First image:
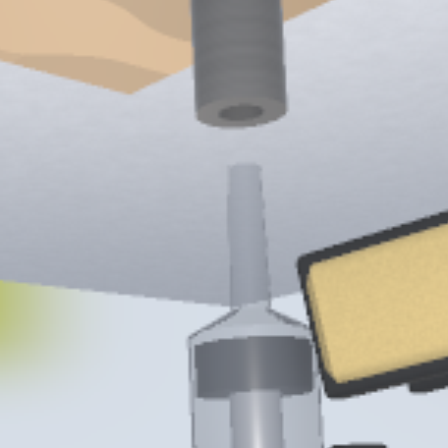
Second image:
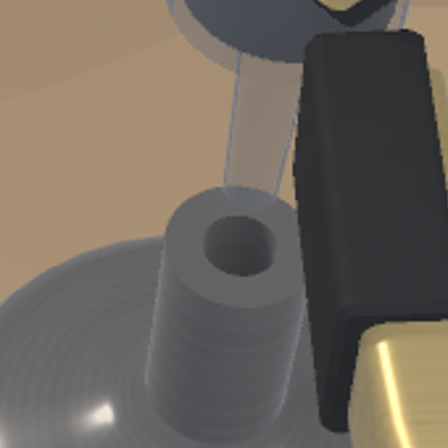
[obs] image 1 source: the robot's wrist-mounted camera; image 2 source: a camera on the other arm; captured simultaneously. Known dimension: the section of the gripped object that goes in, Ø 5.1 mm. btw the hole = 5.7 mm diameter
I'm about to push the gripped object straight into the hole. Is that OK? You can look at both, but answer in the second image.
Yes. It's lined up and straight, so slide it straight in.
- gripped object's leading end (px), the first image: (244, 167)
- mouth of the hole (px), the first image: (241, 112)
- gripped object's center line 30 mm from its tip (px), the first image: (255, 408)
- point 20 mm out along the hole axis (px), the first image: (249, 271)
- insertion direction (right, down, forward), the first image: [-0.04, -1.00, 0.06]
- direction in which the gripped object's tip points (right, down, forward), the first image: [-0.04, -1.00, 0.06]
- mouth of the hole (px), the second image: (240, 245)
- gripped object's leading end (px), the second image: (250, 188)
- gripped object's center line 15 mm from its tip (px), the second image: (274, 53)
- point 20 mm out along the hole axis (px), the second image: (271, 72)
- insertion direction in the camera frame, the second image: [0.00, 0.67, 0.74]
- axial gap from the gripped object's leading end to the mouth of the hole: 7 mm
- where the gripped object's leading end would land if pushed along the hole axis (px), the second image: (240, 245)
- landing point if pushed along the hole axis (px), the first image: (241, 112)

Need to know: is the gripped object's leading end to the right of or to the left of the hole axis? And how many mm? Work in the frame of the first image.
0 mm
